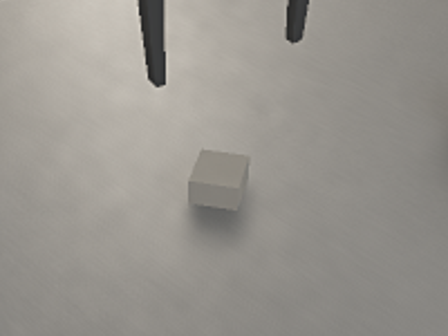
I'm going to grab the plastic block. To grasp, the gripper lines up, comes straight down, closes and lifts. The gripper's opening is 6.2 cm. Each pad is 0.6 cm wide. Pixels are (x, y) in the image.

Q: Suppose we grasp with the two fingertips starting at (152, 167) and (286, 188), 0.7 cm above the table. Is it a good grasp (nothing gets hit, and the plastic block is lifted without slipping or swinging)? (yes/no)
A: yes
